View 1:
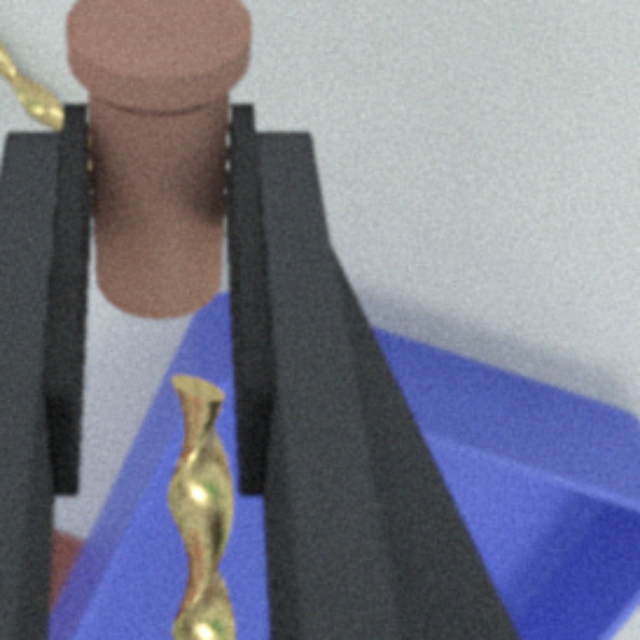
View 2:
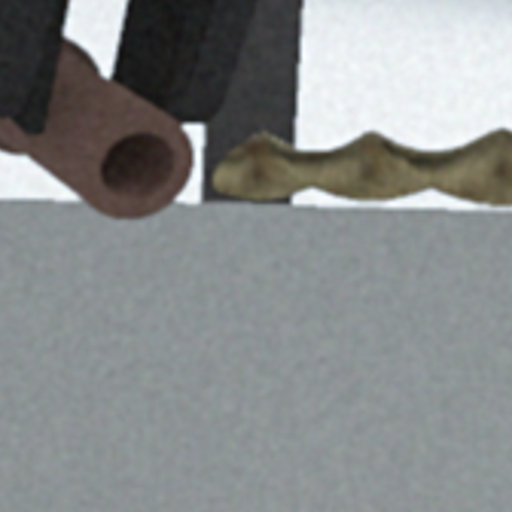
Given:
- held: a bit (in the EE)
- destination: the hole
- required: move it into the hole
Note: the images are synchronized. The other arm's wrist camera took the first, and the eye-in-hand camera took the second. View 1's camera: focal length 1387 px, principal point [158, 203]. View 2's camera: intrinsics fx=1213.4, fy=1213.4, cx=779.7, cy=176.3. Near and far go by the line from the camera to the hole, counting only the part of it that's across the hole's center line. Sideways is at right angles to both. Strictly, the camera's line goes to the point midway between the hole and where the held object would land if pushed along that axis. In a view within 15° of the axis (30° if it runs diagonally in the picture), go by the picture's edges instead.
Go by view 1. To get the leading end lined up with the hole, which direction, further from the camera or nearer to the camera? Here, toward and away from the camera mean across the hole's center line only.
further
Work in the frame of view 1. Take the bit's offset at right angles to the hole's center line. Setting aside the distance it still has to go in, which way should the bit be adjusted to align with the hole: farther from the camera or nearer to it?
Farther
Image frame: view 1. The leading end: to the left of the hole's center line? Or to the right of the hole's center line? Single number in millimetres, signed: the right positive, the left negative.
3.7
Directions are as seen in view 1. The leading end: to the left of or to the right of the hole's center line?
right
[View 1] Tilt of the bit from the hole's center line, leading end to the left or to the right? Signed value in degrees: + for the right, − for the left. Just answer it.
-2
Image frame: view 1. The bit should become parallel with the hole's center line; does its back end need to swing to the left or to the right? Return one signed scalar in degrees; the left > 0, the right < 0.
2
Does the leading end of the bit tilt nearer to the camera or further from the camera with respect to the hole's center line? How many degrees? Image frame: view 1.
further, 19 deg
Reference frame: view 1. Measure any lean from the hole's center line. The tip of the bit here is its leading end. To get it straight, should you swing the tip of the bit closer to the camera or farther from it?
closer
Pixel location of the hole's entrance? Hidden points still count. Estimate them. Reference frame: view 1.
[158, 273]
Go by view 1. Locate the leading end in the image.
[197, 387]
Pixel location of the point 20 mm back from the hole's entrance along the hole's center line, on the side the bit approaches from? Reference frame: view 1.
[158, 419]
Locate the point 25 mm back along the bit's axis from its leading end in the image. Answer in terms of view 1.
[203, 607]
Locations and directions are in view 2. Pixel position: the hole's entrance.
[138, 166]
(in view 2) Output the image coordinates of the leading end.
[237, 165]
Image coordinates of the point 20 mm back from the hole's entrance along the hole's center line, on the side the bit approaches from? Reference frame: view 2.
[243, 239]
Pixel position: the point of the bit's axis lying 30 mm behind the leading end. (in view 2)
[448, 166]
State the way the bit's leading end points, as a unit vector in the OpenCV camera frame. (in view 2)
[-0.83, -0.01, 0.56]
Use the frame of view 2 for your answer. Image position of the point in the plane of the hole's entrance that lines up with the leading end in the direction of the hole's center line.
[181, 130]
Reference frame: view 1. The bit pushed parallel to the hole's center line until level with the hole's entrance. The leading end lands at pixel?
[200, 305]
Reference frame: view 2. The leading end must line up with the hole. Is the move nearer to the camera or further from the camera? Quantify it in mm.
nearer, 1.1 mm
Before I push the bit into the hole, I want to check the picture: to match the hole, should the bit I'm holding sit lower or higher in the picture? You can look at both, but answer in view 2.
lower
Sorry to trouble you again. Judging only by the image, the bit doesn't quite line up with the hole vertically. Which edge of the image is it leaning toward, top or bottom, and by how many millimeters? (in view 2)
Top, 5.2 mm
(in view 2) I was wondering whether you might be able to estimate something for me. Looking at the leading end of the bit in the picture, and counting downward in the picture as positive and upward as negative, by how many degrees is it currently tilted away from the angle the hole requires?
+17°
